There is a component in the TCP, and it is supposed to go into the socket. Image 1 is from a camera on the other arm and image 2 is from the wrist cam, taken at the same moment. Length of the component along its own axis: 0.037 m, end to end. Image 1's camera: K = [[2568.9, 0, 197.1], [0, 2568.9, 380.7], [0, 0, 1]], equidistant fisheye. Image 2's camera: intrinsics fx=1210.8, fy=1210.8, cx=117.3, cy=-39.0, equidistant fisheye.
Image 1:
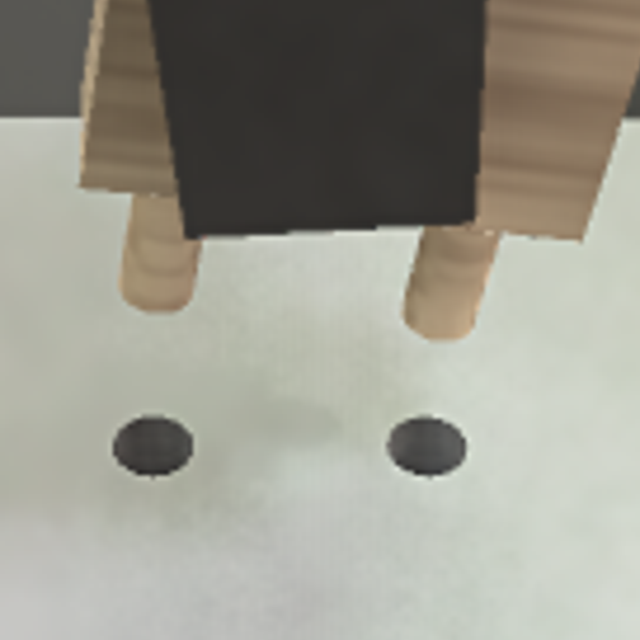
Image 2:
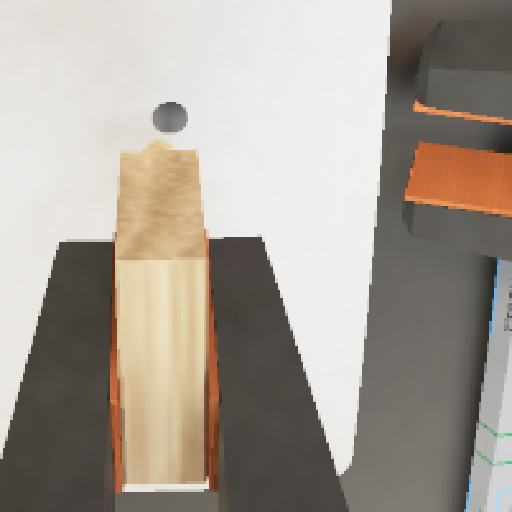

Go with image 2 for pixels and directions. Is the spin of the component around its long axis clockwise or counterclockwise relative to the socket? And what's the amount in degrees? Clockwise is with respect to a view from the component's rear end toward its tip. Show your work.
Across its tip, its midline runs from (144, 213) to (177, 213)
Matched to the socket, that would run from (144, 213) to (177, 213)
So it's rolled about 0°
So: 0°

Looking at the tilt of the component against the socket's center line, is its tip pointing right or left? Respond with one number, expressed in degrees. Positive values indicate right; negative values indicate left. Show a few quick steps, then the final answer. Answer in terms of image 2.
Tip at (160, 213)
30 mm back along its center line: (162, 341)
If it were straight, that would be at (164, 372)
The difference has a component of 0.4 px left
At about 9.67 px/mm, that's 0.4 / 9.67 = 0.0 mm
Its rear end leans asin(0.0 / 30) = 0° that way
So: 0

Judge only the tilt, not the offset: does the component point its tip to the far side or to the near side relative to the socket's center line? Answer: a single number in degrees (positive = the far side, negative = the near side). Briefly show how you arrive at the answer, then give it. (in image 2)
If it were straight, the component would be seen about 34° from end-on
It's seen about 26° from end-on
Its rear end leans 34 - 26 = 8° to the near side, so its tip points to the far side
So: 8
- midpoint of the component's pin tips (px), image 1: (296, 308)
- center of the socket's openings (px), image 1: (290, 446)
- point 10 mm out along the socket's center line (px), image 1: (296, 327)
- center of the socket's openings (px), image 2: (171, 171)
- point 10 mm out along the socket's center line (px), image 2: (172, 213)
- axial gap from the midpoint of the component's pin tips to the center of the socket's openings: 10.0 mm
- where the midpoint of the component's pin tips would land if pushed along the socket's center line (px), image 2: (159, 171)
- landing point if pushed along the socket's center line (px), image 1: (290, 427)

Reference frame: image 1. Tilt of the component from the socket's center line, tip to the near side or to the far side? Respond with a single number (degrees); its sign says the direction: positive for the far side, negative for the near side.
-1
